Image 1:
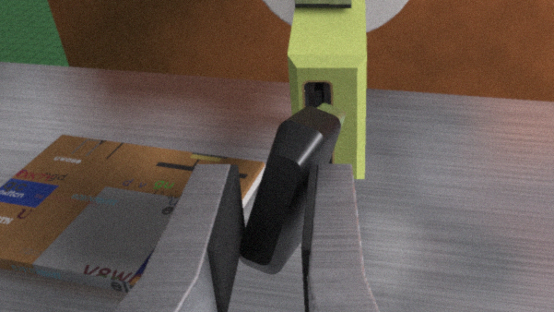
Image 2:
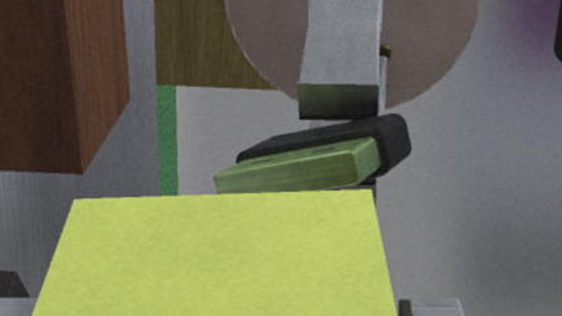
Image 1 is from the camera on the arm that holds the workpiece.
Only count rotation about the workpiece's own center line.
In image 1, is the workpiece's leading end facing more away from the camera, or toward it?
Away
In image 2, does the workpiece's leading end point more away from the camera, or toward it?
Toward
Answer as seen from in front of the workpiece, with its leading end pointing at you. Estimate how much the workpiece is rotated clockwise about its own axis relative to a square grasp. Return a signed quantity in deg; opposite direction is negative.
-19
